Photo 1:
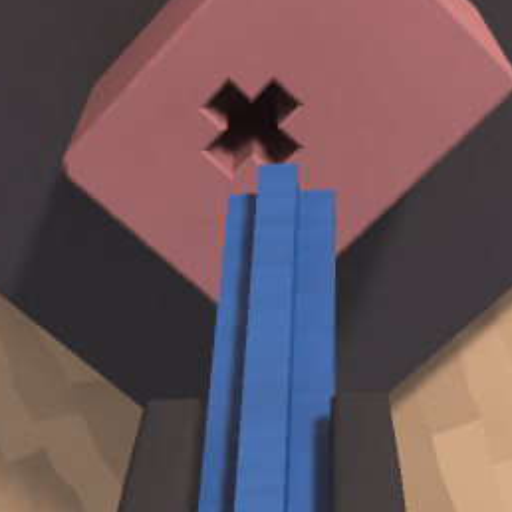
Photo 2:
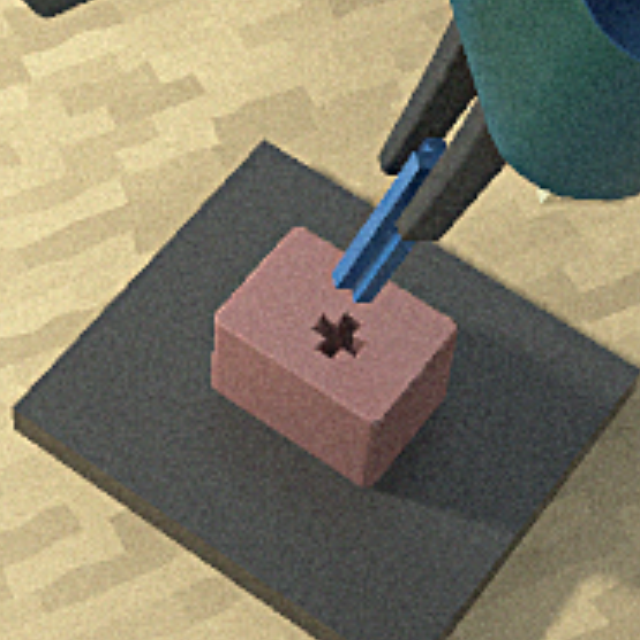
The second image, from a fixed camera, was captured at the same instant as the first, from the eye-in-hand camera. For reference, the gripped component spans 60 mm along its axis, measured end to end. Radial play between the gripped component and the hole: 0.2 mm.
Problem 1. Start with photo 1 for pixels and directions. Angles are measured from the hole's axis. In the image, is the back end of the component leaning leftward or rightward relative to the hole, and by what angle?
Leftward, 2.2°
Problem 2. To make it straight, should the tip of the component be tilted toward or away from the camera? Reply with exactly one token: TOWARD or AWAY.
AWAY
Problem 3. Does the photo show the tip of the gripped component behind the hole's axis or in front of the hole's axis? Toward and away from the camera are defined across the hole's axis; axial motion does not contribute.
Behind
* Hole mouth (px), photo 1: (252, 129)
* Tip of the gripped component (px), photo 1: (282, 206)
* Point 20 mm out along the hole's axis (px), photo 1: (250, 175)
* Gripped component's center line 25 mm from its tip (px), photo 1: (276, 335)
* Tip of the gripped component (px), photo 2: (357, 281)
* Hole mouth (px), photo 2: (340, 335)
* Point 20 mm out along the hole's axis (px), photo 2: (344, 297)
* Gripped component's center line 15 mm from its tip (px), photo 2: (377, 252)
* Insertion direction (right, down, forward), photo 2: [-0.02, 0.57, 0.82]
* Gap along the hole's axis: 20.8 mm
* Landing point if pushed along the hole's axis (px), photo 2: (352, 321)
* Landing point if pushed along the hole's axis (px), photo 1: (281, 155)
